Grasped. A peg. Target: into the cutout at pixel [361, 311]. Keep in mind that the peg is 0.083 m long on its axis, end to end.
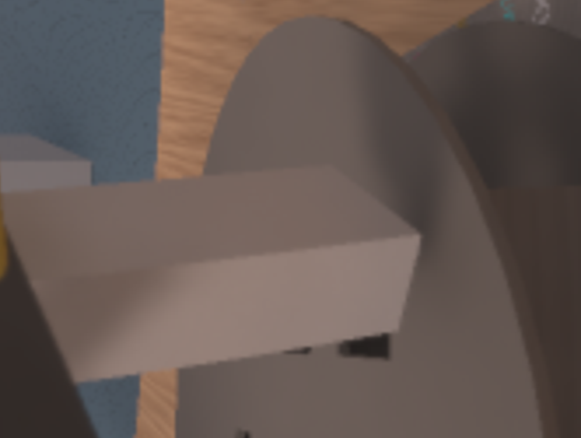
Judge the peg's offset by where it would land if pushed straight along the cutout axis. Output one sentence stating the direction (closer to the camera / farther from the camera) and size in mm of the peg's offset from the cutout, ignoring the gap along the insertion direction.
The peg is 17.2 mm closer to the camera.
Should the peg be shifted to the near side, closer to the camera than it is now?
No
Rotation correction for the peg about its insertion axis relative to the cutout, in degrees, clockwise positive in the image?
-31.6
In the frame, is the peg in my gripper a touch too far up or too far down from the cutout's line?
up
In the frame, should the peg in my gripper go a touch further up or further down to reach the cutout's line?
down
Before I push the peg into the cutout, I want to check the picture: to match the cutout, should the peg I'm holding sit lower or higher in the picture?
lower
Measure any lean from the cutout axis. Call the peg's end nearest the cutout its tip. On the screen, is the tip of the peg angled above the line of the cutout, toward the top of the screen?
Yes
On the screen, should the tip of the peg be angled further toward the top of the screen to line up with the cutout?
No
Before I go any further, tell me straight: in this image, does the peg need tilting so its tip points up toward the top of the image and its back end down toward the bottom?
No
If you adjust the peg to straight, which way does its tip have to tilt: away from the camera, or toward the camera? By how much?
Toward the camera, 12.2 degrees
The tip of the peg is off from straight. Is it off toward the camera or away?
away
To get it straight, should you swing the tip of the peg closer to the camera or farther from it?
closer
